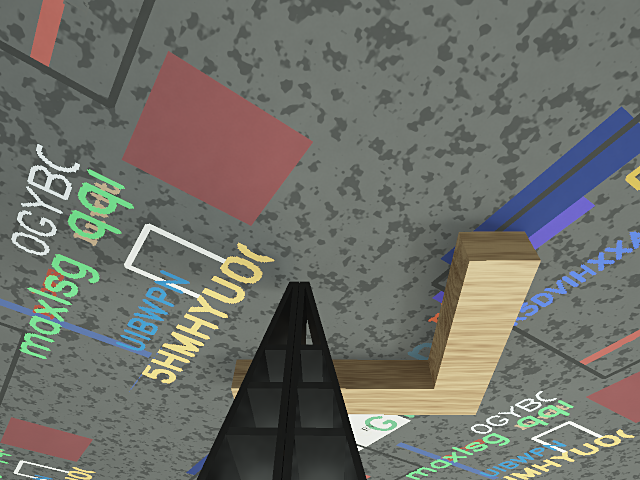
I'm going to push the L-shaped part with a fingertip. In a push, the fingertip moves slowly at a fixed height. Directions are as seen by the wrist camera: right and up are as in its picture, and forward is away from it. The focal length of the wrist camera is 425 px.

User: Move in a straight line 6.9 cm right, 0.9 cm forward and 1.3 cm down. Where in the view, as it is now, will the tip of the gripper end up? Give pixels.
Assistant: (492, 330)

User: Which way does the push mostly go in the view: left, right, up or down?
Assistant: right

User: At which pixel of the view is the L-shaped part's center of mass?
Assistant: (398, 362)

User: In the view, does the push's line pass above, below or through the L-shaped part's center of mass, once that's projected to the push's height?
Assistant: Above it

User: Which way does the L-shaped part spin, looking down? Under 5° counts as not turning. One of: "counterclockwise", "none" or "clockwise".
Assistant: clockwise
